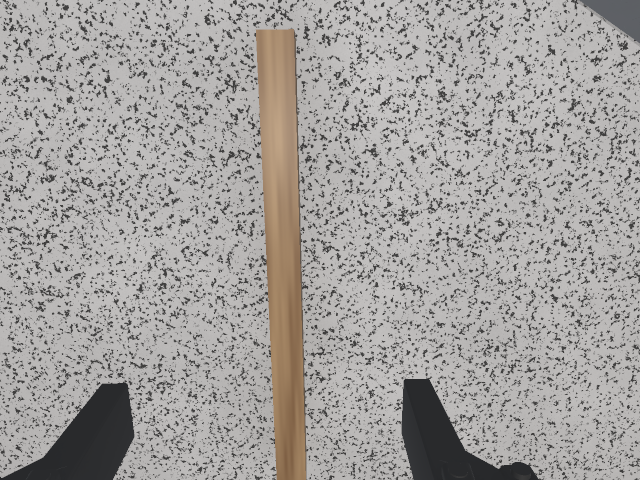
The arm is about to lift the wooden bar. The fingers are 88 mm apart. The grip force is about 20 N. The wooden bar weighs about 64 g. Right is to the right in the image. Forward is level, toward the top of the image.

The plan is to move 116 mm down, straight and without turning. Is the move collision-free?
Yes.

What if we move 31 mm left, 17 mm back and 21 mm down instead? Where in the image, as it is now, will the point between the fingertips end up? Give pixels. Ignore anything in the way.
(190, 415)

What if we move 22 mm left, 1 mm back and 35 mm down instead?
(217, 357)
